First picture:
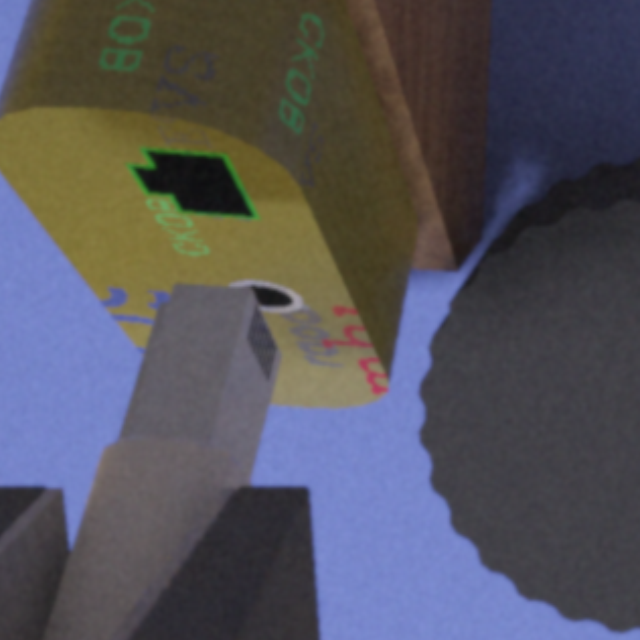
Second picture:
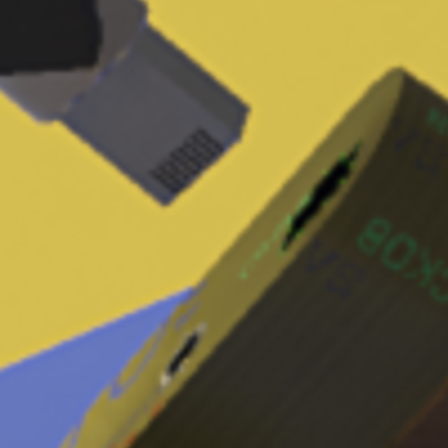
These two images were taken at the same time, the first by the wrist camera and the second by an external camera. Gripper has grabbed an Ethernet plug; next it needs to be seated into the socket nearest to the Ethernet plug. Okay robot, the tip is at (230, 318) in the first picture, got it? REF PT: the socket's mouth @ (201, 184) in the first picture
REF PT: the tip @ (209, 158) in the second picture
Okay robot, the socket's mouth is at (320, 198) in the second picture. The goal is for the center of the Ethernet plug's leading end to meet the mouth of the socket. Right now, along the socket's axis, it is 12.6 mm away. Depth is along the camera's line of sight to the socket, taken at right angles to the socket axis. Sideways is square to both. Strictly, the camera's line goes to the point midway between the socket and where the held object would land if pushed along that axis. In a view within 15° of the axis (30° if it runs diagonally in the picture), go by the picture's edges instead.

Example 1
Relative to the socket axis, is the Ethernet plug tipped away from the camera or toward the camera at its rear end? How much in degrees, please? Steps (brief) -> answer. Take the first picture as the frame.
If it were straight, the Ethernet plug would be seen about 69° from end-on
It's seen about 63° from end-on
Its rear end leans 69 - 63 = 6° toward the camera, so its tip points away from the camera
Answer: Toward, 6°

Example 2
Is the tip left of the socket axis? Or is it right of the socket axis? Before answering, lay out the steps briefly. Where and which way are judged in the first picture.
Tip at (230, 318), socket at (201, 184)
Gap along the axis ≈ 12.6 mm
Pushed straight in, it lands at (261, 190)
Its miss has a component of 59.0 px right
Scale that way ≈ 11.52 px/mm
Offset = 59.0 / 11.52 = 5.1 mm
Answer: Right

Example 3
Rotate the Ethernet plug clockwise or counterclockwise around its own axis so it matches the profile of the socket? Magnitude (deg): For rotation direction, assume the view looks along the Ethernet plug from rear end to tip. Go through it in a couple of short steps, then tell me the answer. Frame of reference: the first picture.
Across its tip, its midline runs from (180, 315) to (280, 321)
Matched to the socket, that would run from (180, 314) to (280, 322)
So it's rolled about 2° counterclockwise
Answer: Clockwise, 2°

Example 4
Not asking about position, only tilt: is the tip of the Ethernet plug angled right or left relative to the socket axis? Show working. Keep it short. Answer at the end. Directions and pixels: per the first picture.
Tip at (230, 318)
20 mm back along its center line: (170, 534)
If it were straight, that would be at (176, 543)
The difference has a component of 7.9 px left
At about 12.87 px/mm, that's 7.9 / 12.87 = 0.6 mm
Its rear end leans asin(0.6 / 20) = 2° that way, so its tip points right
Answer: Right
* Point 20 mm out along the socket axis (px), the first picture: (147, 392)
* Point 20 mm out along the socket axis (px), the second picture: (161, 91)
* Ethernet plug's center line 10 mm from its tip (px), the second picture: (134, 97)
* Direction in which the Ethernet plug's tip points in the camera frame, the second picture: [0.68, 0.65, 0.32]
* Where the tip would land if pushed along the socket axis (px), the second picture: (310, 226)

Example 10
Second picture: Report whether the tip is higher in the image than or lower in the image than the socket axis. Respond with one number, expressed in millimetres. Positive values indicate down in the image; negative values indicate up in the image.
2.9
